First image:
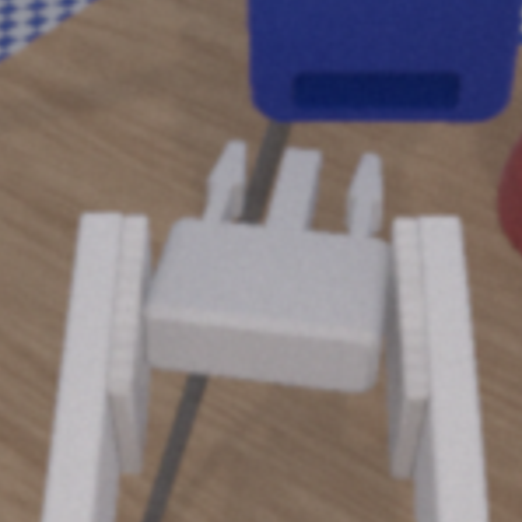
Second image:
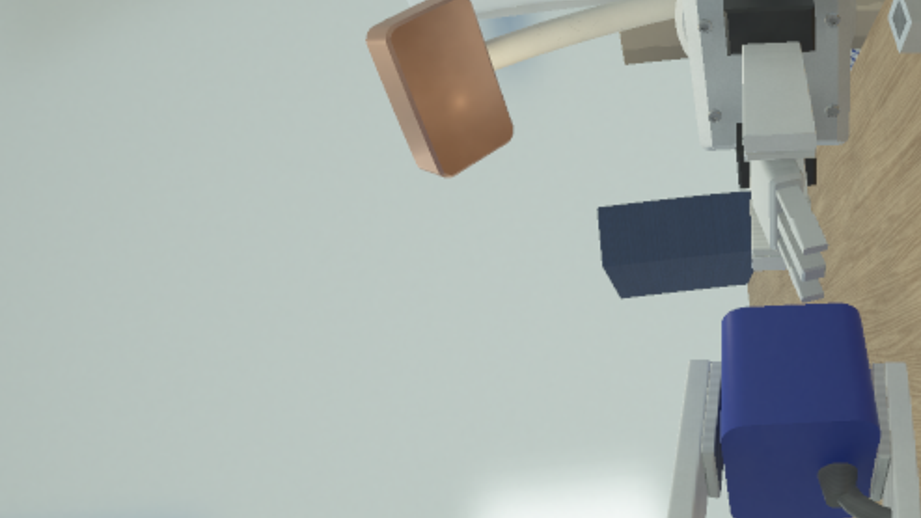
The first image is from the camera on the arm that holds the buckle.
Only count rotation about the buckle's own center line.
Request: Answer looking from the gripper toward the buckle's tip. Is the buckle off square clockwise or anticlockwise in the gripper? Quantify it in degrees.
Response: 1.0 deg clockwise
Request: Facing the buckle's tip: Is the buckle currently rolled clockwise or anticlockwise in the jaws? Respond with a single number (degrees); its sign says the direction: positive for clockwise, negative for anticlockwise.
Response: -1.0
